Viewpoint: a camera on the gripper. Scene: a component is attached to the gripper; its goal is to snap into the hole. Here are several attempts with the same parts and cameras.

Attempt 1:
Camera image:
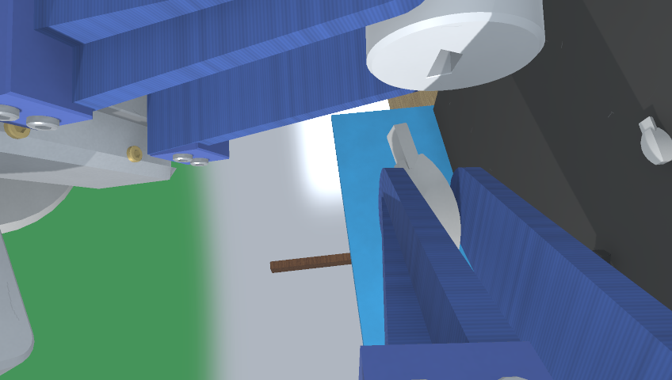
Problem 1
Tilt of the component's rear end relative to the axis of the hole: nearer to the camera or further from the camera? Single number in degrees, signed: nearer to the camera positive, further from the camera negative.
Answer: -4.2

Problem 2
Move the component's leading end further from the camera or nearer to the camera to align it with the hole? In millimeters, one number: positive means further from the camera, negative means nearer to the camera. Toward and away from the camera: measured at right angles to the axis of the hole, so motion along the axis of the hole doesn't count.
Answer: -33.0

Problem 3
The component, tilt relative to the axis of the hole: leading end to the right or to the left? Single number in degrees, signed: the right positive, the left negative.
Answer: -17.2

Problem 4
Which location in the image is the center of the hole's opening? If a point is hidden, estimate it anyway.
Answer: [445, 64]

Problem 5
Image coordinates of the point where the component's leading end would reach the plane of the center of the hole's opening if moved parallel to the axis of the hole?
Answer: [396, 116]

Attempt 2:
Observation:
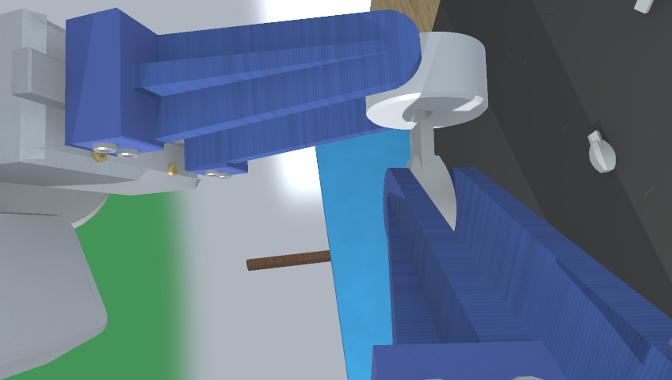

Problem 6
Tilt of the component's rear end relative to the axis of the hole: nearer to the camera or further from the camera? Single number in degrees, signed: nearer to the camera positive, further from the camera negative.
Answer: -0.3

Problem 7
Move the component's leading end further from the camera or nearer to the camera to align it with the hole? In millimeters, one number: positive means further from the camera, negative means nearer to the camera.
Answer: +0.2

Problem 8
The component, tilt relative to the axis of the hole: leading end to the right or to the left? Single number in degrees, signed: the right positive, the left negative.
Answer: +0.3

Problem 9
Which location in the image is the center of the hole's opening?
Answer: [421, 116]

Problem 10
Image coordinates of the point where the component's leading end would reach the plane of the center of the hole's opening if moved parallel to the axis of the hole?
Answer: [421, 116]

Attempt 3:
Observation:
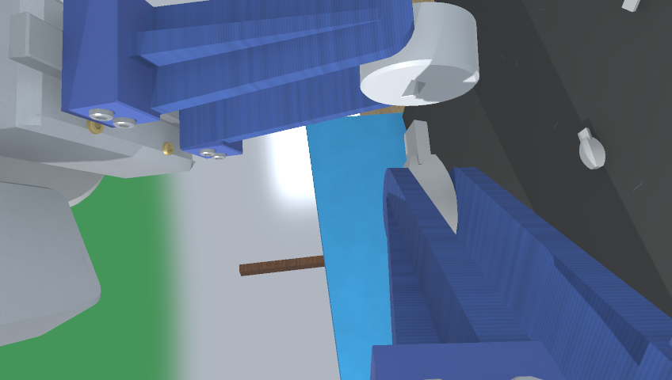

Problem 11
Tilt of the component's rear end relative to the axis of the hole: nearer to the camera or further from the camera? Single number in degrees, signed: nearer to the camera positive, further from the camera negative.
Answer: +3.0

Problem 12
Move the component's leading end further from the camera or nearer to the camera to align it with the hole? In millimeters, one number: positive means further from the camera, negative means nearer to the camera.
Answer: -0.1

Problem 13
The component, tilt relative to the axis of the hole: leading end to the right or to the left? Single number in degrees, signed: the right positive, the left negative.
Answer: -4.1

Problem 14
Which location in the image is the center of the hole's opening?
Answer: [414, 89]

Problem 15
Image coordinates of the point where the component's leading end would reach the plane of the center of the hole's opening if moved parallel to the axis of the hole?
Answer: [414, 89]

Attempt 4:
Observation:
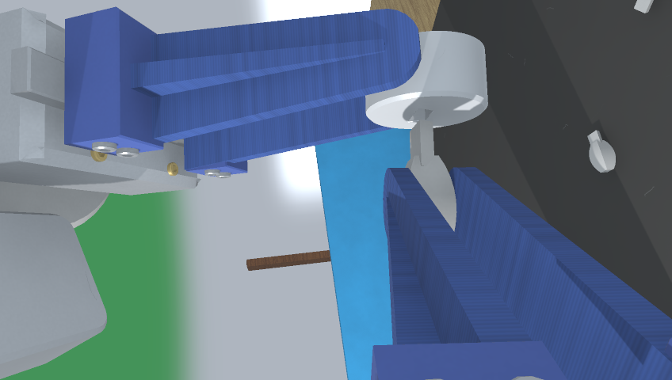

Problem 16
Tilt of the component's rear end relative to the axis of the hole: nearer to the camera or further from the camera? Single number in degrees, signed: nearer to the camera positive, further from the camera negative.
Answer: 0.0

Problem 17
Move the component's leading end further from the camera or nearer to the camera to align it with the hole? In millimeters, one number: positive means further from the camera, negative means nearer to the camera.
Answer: 0.0

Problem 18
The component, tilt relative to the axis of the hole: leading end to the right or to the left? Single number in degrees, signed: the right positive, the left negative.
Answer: 0.0

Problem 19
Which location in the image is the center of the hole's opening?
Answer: [421, 115]

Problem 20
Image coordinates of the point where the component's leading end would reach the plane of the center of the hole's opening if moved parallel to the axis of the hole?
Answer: [421, 115]

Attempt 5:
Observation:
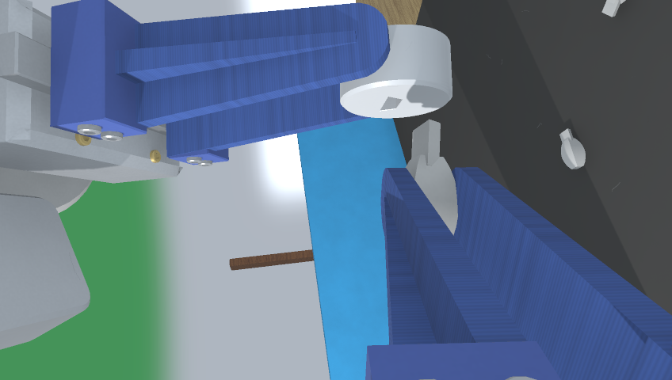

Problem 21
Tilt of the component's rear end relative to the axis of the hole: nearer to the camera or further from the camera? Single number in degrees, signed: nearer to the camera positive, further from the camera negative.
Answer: +1.4

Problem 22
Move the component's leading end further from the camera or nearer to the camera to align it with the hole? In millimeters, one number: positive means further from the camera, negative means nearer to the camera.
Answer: +5.6

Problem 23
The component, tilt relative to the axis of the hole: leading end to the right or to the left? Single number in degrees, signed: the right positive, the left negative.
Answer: +4.3

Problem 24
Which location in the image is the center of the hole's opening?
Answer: [391, 104]

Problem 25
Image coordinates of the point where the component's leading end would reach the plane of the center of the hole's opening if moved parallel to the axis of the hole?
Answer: [426, 95]

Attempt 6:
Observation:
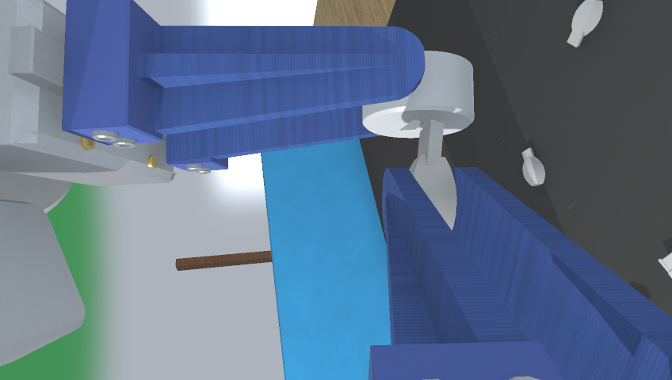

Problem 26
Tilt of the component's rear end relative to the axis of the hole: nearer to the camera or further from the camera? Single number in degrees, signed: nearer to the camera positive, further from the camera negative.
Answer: +2.3

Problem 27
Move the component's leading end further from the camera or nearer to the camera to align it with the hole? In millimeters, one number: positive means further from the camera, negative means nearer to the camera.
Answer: +8.7

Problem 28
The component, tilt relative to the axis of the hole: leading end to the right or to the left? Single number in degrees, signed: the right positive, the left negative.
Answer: +5.8

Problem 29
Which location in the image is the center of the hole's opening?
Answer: [412, 126]

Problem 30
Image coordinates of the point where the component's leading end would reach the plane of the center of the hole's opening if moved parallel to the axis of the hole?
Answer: [432, 117]

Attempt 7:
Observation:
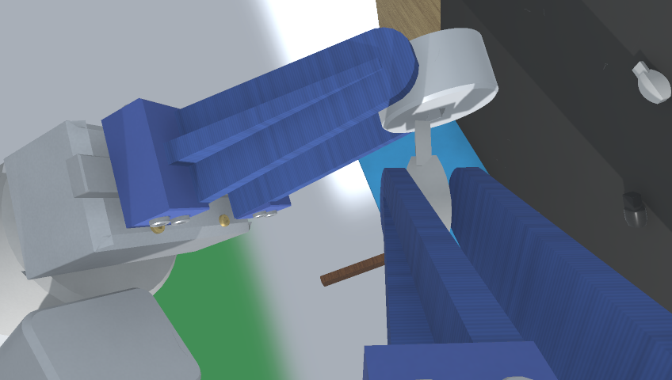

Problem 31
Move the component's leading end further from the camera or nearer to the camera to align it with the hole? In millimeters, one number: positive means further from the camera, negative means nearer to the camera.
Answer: +3.0

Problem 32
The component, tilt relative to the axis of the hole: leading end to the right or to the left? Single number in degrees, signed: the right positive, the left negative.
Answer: +13.5

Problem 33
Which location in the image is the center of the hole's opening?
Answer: [435, 114]

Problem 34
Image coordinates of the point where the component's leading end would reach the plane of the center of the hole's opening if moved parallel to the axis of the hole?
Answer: [419, 117]

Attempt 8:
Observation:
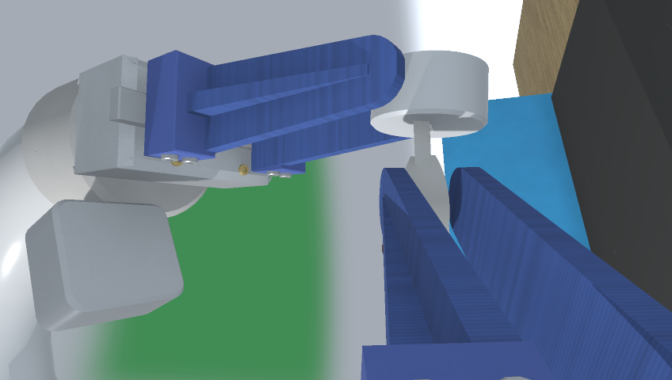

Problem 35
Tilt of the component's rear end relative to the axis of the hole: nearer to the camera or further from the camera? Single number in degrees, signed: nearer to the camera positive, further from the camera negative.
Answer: +1.5

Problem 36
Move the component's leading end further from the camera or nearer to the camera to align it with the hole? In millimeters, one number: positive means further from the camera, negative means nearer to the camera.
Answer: +5.5

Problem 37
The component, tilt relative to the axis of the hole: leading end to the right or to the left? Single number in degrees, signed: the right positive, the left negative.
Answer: -3.9

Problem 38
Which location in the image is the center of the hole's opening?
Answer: [424, 128]

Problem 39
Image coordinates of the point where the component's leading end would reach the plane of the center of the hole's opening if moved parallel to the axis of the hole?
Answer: [422, 123]
